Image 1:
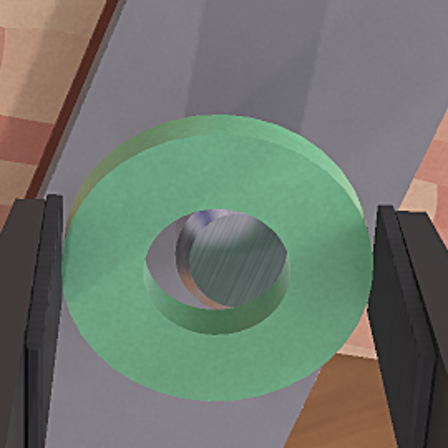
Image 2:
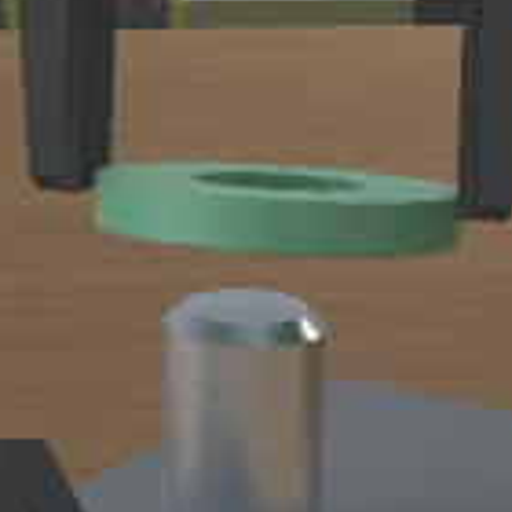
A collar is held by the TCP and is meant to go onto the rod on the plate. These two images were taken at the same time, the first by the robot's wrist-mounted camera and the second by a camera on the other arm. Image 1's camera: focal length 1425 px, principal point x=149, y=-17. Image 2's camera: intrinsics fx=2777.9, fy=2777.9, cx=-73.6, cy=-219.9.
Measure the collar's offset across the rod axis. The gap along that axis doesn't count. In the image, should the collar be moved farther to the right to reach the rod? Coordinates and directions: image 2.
No
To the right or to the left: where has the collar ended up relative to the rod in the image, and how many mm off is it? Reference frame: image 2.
To the right, 3.3 mm
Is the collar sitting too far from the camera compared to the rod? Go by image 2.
No
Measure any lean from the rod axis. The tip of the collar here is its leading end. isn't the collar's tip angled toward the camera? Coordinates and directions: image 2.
yes
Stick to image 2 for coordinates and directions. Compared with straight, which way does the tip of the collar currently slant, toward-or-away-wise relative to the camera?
Toward the camera
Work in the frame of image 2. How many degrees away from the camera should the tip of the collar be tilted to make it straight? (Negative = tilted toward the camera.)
8°
